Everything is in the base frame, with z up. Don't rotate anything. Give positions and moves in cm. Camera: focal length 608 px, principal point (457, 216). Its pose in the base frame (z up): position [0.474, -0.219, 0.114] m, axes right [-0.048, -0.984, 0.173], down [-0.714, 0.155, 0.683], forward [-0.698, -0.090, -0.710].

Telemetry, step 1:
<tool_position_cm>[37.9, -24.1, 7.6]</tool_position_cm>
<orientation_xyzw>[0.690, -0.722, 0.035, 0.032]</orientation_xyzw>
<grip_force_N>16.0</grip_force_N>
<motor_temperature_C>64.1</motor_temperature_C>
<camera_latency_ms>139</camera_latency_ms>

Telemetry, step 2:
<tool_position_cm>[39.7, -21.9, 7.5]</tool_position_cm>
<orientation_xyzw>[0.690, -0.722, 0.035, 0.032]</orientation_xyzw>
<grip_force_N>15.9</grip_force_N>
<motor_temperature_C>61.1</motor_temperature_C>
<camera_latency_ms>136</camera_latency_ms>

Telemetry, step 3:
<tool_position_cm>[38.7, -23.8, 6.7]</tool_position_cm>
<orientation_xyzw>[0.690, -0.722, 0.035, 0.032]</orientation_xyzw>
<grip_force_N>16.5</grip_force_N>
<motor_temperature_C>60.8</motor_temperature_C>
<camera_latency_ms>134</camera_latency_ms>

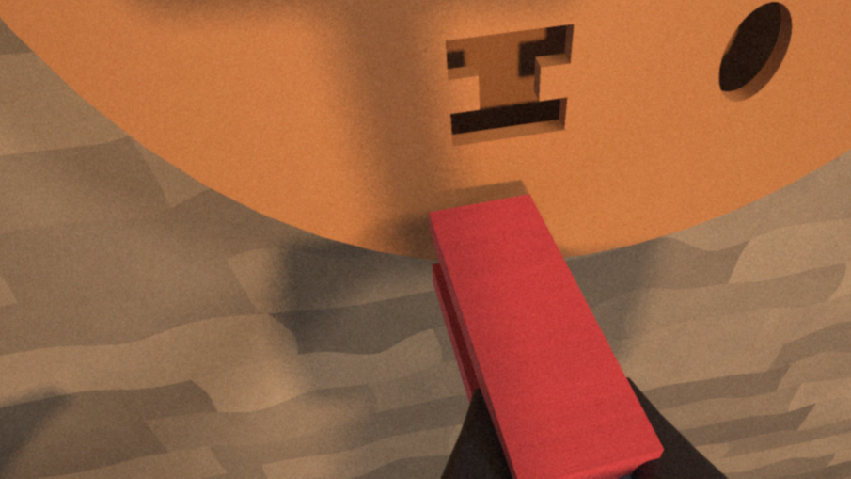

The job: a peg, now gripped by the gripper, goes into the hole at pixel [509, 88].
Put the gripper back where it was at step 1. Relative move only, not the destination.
[-0.8, -0.3, 0.9]

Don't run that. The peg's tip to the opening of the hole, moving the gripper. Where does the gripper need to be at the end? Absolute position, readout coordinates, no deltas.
[41.6, -24.6, 5.9]

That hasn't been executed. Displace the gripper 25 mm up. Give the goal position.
[38.7, -23.8, 9.2]
